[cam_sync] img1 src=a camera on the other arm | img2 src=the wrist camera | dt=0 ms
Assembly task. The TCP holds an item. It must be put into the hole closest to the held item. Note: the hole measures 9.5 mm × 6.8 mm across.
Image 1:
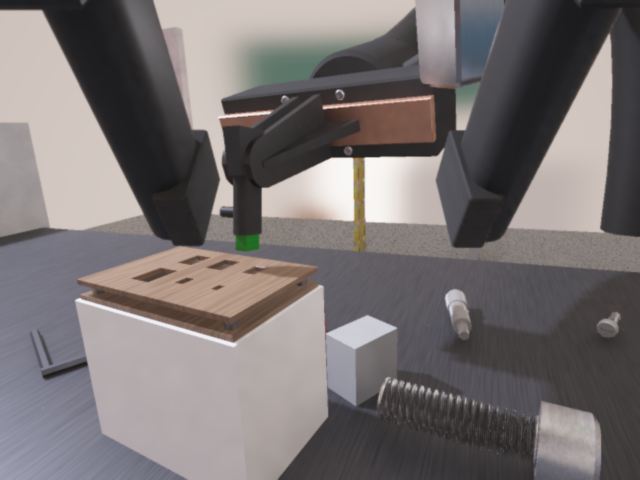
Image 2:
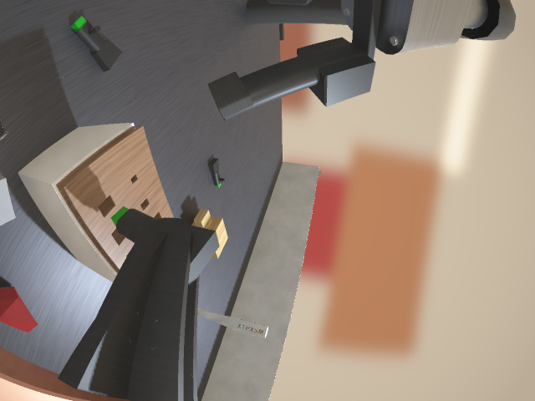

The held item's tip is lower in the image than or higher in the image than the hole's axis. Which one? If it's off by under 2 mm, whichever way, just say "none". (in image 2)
Lower
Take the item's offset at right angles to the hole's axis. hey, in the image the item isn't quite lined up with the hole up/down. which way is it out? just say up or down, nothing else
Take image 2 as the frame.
down
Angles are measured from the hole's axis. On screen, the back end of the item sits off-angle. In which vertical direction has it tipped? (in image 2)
Down
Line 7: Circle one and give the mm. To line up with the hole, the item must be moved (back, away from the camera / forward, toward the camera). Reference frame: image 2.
Forward, toward the camera, 2.7 mm
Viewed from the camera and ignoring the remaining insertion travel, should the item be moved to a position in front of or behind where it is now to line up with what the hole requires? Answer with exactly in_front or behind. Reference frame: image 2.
in_front
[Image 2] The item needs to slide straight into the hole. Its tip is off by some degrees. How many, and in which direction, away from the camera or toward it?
4 degrees, away from the camera.
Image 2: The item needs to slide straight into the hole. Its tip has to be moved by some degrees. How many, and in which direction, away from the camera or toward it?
4 degrees, toward the camera.
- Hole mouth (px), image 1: [254, 270]
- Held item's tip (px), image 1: [247, 249]
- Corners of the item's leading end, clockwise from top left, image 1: [235, 250], [248, 248], [259, 249], [246, 251]
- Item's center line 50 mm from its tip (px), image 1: [247, 136]
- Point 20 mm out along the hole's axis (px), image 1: [251, 226]
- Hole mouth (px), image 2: [107, 206]
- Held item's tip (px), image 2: [119, 216]
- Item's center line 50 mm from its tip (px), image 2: [196, 256]
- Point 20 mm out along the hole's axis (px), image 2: [132, 213]
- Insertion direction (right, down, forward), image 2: [-0.97, -0.16, 0.21]
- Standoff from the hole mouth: 8.7 mm
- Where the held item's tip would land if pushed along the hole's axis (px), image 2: [109, 213]
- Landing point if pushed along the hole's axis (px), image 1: [249, 268]
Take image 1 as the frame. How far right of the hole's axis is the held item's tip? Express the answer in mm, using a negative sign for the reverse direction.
-2.4
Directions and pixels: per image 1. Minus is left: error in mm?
-2.4 mm
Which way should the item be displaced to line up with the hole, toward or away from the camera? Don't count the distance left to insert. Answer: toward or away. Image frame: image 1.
toward
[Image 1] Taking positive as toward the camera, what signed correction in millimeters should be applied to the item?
+3.3 mm
